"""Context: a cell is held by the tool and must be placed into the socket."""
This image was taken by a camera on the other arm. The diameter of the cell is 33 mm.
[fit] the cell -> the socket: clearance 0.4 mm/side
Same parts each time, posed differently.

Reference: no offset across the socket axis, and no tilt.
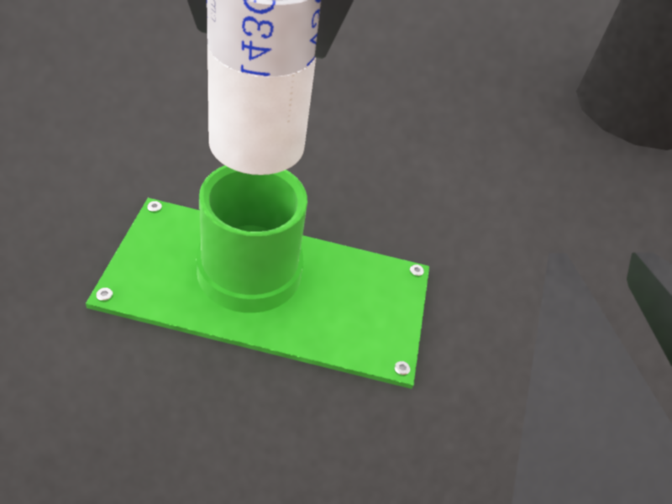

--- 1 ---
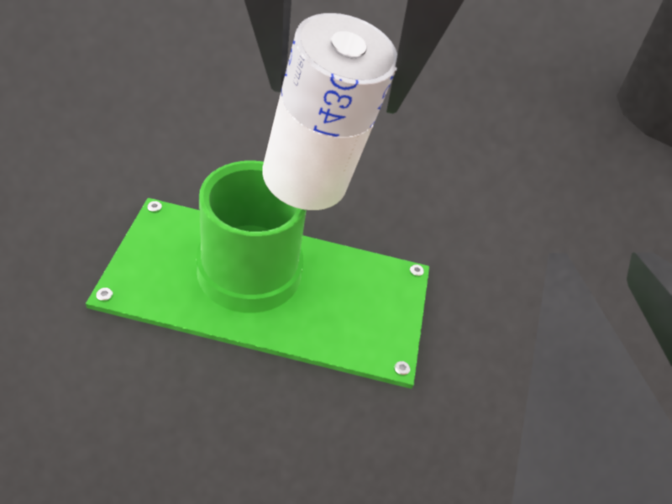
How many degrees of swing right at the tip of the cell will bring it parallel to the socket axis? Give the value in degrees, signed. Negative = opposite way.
7
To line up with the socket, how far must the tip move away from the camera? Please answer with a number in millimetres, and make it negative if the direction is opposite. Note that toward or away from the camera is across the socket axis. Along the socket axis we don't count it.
-6.9
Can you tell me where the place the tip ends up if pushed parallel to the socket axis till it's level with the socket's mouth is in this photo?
(303, 188)
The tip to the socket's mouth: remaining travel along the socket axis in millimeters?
6.2 mm

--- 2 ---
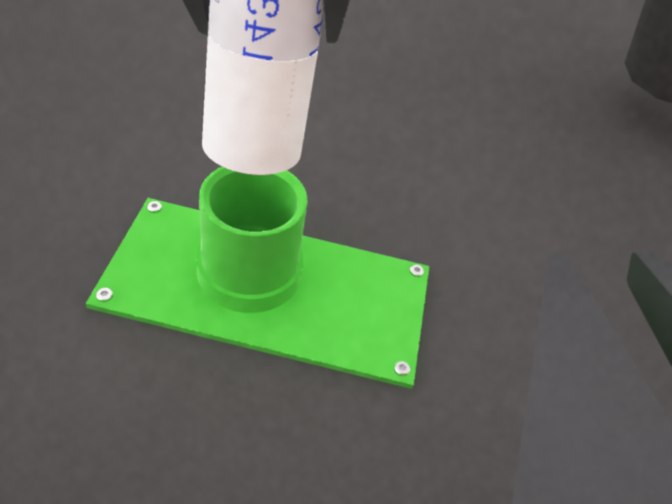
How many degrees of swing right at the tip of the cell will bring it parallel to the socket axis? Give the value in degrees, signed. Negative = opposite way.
3
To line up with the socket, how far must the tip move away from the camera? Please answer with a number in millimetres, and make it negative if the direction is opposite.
7.3
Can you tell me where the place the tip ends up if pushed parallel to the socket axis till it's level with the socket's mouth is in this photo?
(249, 209)
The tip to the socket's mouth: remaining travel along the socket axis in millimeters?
29.2 mm

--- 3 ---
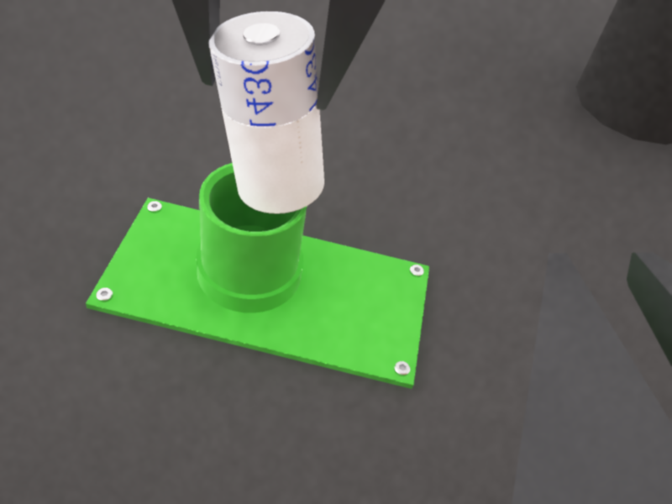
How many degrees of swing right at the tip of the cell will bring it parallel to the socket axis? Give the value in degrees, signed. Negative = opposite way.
-10
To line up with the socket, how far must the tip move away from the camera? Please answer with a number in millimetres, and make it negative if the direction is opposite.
-4.1
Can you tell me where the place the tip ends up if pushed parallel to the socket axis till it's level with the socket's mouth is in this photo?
(280, 190)
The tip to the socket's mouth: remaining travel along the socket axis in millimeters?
3.4 mm

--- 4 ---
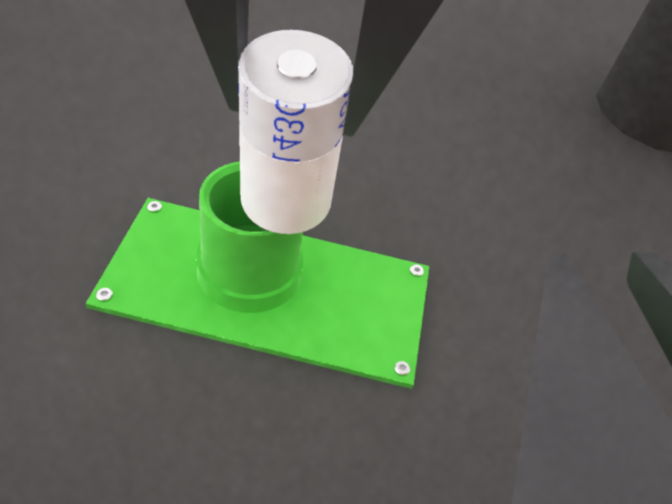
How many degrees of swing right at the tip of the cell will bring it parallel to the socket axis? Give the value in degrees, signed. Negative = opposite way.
-1
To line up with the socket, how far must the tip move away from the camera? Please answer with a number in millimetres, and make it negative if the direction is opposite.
6.8
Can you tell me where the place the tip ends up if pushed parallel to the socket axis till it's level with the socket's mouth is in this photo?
(284, 211)
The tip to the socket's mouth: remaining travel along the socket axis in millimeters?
7.2 mm

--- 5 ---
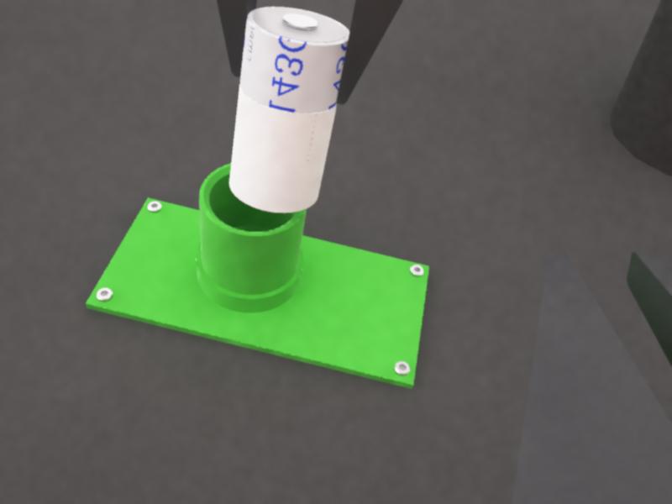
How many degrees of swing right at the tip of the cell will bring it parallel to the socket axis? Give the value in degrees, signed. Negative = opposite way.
3
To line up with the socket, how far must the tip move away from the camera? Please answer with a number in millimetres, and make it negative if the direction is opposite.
2.2
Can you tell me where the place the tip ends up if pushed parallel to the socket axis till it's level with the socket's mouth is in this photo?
(273, 201)
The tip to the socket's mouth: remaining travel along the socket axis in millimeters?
6.8 mm

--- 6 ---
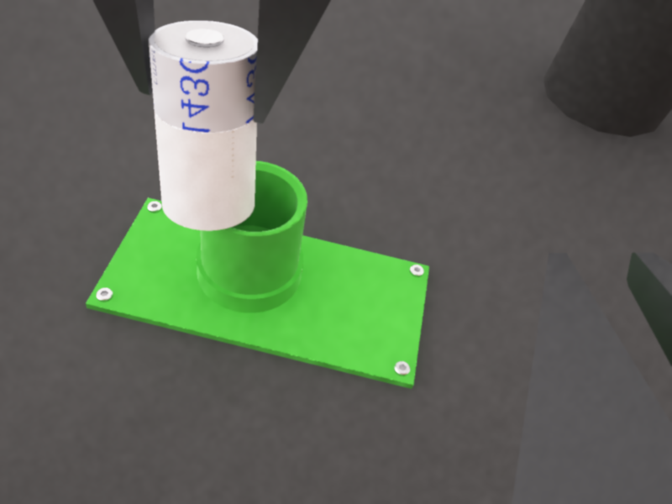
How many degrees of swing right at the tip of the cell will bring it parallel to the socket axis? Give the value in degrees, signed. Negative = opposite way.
-1
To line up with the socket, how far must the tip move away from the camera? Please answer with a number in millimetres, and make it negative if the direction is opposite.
7.6
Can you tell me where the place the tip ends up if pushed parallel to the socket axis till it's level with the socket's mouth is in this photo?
(209, 208)
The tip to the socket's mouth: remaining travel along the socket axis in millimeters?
2.6 mm

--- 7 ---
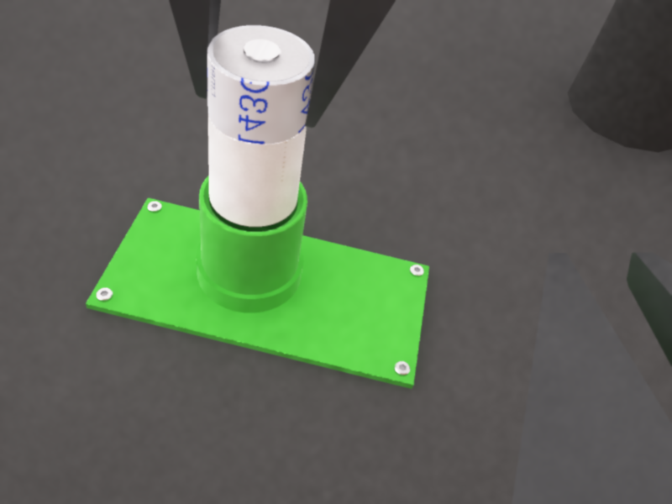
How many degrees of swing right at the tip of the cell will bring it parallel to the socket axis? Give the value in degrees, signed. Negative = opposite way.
0
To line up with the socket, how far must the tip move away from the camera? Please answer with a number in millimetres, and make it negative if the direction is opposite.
0.1
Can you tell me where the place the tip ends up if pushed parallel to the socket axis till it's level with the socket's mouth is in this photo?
(253, 195)
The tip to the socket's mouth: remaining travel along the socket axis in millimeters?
0.2 mm
